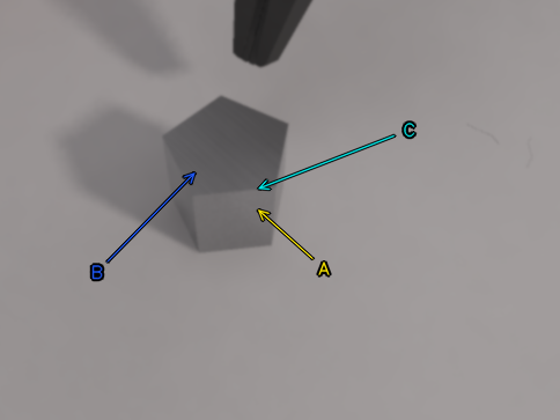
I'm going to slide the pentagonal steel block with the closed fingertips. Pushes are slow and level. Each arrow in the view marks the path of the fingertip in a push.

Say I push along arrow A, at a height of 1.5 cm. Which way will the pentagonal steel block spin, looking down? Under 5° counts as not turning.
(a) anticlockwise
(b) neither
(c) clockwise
b
